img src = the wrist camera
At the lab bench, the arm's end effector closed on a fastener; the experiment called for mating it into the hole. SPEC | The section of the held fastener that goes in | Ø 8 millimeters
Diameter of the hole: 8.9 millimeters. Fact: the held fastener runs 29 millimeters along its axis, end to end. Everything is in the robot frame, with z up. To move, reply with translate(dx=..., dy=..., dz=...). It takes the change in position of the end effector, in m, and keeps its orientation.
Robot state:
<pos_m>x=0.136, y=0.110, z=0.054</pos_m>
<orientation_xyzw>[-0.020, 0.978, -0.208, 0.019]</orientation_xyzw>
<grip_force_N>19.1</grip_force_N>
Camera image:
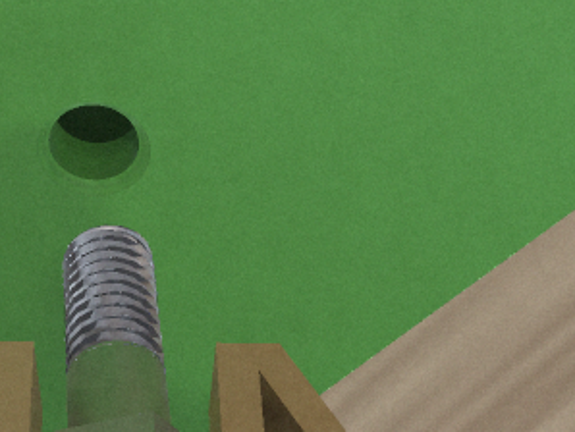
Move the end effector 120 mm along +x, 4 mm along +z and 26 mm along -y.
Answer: translate(dx=0.120, dy=-0.026, dz=0.004)
